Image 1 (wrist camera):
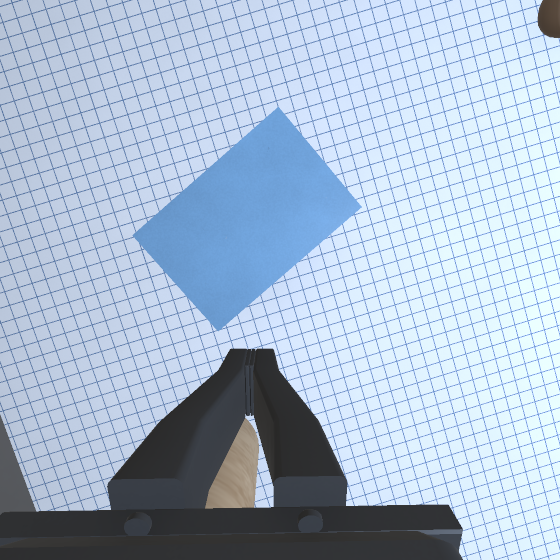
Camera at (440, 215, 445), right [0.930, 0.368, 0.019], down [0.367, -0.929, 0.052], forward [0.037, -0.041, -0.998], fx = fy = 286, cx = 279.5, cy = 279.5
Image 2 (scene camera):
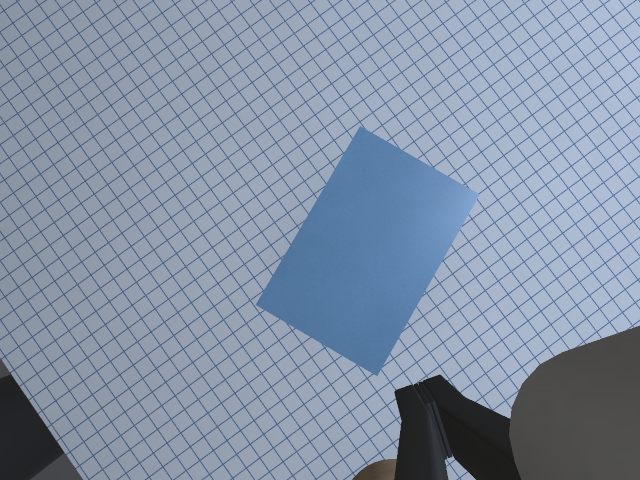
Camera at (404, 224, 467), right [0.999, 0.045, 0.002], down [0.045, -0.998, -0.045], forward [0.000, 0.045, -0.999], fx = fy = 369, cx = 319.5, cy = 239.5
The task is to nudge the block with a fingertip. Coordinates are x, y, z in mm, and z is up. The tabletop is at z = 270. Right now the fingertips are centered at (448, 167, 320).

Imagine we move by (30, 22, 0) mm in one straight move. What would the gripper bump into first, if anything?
Nothing
